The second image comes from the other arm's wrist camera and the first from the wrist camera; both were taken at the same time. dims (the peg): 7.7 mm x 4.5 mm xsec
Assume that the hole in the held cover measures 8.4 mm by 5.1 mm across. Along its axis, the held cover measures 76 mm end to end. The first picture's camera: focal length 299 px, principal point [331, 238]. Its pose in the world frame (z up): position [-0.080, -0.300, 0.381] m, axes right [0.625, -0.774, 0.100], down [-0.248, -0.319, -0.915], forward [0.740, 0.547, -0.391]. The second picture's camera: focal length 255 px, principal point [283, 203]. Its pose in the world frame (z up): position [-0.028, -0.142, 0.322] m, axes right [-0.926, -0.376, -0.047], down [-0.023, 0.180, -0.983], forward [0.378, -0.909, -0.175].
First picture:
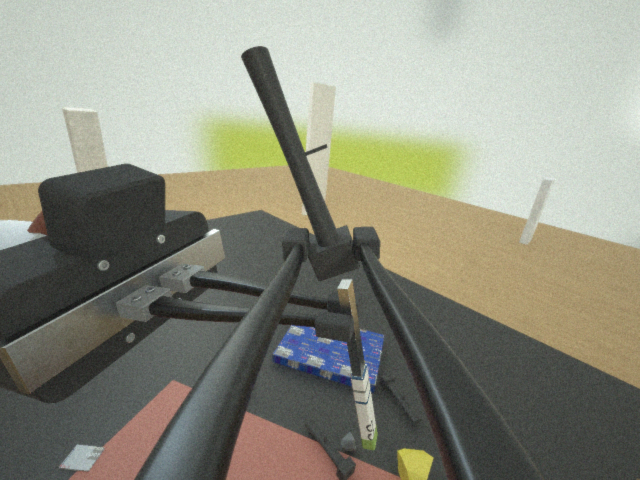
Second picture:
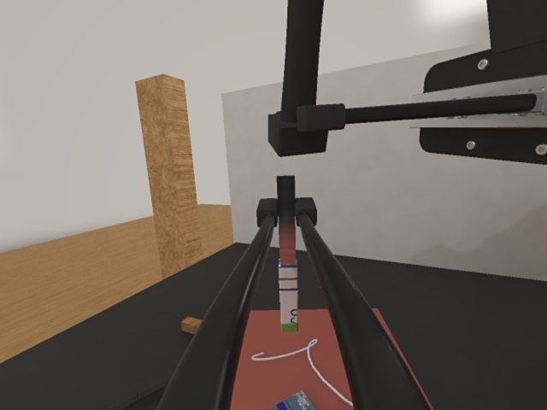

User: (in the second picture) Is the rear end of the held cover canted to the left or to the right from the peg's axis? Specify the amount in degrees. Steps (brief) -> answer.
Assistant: Leading end at [295, 146]
30 mm back along its center line: [301, 61]
If it were straight, that would be at [295, 61]
The difference has a component of 5.9 px to the right
At about 2.92 px/mm, that's 5.9 / 2.92 = 2.0 mm
Its rear end leans asin(2.0 / 30) = 4° that way, so its leading end points to the left
Final answer: Right, 4°
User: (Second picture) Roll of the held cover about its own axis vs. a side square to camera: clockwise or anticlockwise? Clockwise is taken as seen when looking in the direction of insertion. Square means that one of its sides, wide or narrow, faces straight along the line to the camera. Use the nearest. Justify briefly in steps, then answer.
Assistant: Across its leading end, its midline runs from [272, 148] to [318, 144]
Square to the camera, that would run from [271, 145] to [320, 148]
So it's rolled about 22° anticlockwise
Final answer: Anticlockwise
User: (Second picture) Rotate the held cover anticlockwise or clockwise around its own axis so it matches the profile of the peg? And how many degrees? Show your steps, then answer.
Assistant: Across its leading end, its midline runs from [272, 148] to [318, 144]
Matched to the peg, that would run from [271, 145] to [320, 147]
So it's rolled about 18° anticlockwise
Final answer: Clockwise, 18°
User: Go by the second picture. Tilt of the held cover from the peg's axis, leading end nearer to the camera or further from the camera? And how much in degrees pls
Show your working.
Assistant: If it were straight, the held cover would be seen about 77° from end-on
It's seen about 67° from end-on
Its rear end leans 77 - 67 = 10° nearer to the camera, so its leading end points further from the camera
Final answer: Further, 10°
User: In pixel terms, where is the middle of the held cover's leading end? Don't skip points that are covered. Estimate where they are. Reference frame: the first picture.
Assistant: [338, 264]
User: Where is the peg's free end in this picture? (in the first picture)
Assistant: [344, 283]
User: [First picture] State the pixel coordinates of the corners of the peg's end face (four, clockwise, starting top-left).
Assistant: [342, 279], [352, 279], [347, 288], [337, 288]
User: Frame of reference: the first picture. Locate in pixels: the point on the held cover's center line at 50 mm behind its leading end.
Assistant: [288, 137]
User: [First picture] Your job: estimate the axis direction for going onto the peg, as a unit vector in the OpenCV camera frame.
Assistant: [0.16, 0.93, 0.33]
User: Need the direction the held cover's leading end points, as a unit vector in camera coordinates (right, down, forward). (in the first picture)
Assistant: [0.35, 0.88, 0.32]
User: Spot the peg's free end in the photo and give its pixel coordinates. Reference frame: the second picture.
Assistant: [285, 173]
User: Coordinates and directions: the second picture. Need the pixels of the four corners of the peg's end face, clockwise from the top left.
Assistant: [276, 172], [294, 172], [295, 175], [276, 175]
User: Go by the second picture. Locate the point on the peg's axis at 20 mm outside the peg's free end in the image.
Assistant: [284, 124]
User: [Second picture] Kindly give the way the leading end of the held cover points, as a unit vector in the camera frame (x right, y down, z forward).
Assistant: [-0.04, 0.81, 0.59]
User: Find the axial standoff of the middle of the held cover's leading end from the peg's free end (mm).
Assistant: 11.4 mm
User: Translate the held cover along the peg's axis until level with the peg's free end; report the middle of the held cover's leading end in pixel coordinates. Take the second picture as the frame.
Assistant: [296, 173]
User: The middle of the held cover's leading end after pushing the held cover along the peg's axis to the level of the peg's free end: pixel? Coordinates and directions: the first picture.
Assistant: [342, 289]
